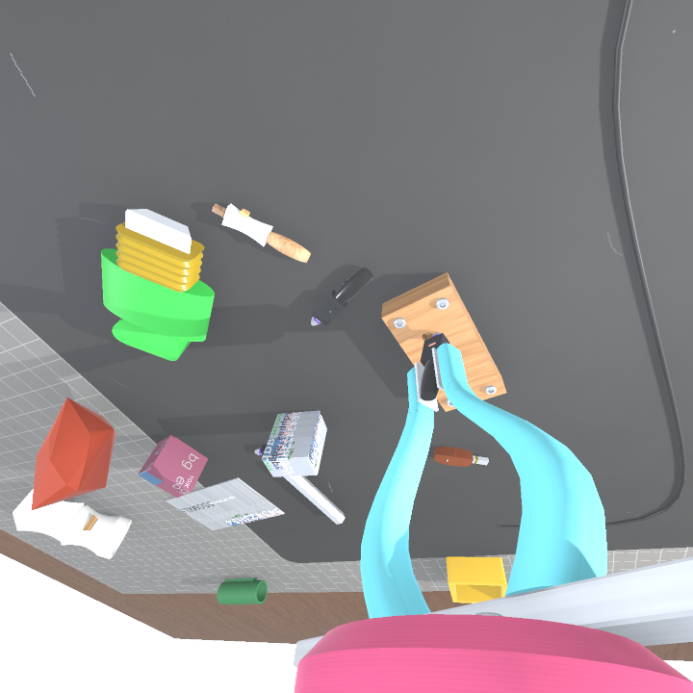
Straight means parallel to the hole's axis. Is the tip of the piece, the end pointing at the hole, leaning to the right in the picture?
Yes
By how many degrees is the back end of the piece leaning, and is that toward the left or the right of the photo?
9°, toward the left.
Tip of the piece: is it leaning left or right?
Right.
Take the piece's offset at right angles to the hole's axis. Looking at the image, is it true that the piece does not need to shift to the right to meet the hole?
Yes
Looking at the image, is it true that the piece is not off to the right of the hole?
No
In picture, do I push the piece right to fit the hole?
No
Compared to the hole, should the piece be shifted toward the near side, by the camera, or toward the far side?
Toward the far side, 1 mm.
